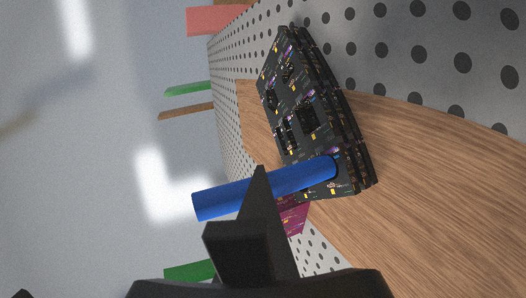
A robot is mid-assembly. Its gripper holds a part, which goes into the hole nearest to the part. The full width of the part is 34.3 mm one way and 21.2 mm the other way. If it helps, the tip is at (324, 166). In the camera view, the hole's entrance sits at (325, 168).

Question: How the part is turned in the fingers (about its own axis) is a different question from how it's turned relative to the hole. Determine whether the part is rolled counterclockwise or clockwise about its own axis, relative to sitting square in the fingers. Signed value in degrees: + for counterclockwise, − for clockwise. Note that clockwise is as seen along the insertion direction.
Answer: 20
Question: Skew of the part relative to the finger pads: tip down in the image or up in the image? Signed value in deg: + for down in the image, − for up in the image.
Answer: 0
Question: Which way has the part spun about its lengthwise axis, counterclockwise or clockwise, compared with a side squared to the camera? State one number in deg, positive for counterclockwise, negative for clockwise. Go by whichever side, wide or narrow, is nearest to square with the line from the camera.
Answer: -9
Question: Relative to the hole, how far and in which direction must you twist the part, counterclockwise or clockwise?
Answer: Twist it 10° counterclockwise.
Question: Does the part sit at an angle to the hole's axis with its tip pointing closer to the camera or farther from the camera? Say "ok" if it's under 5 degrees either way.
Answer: ok
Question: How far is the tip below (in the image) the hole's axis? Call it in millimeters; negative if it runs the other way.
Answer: -2
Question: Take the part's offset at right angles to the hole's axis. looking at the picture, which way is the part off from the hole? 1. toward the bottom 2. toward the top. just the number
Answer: 2
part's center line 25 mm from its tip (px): (302, 174)
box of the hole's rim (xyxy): [315, 155, 337, 181]
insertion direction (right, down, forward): [0.92, -0.22, 0.33]
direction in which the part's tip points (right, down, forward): [0.92, -0.22, 0.33]
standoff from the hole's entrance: 1 mm
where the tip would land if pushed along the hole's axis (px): (325, 166)
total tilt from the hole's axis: 0 degrees
